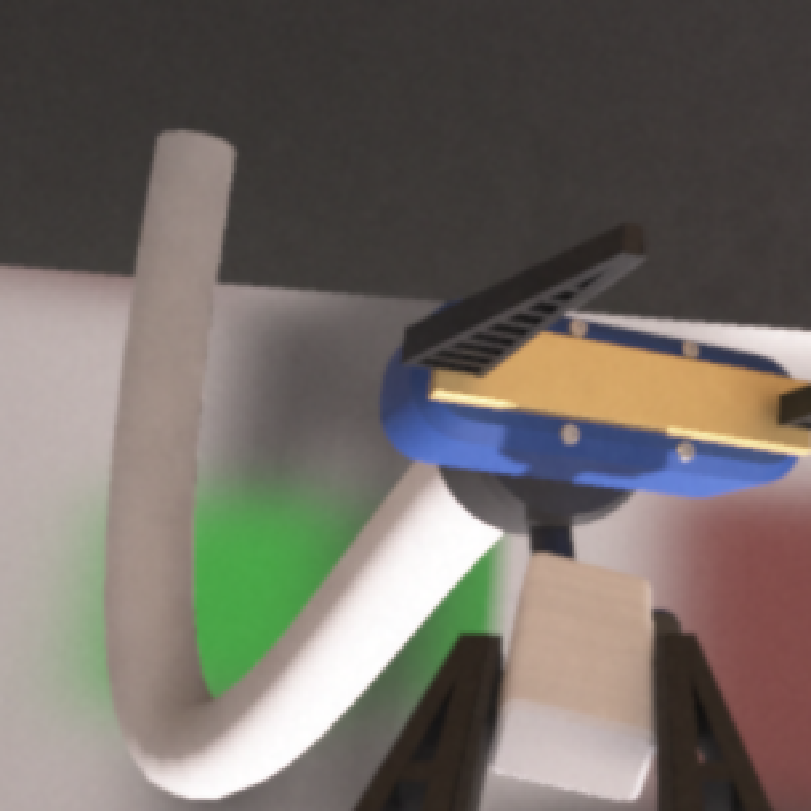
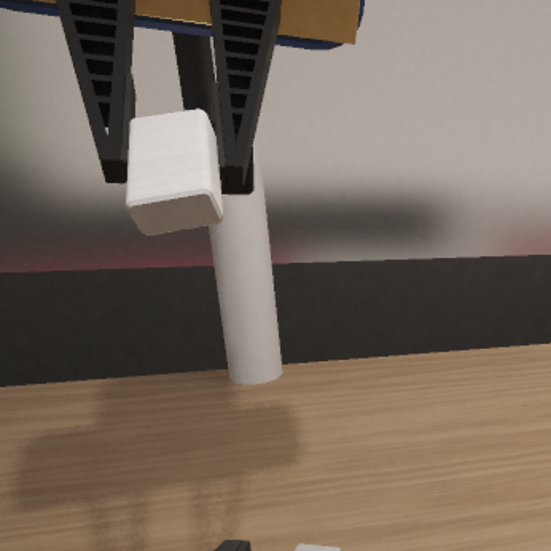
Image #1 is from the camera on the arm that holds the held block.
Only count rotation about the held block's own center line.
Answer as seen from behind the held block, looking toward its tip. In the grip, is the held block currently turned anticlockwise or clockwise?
Clockwise
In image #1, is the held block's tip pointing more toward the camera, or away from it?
Away
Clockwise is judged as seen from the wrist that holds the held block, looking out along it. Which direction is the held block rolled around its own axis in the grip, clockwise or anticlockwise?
Clockwise
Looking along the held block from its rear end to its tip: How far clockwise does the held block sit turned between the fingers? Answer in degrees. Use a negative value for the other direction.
16
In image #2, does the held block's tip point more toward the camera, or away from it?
Toward
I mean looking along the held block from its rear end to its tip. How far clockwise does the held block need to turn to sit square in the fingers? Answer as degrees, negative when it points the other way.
-16
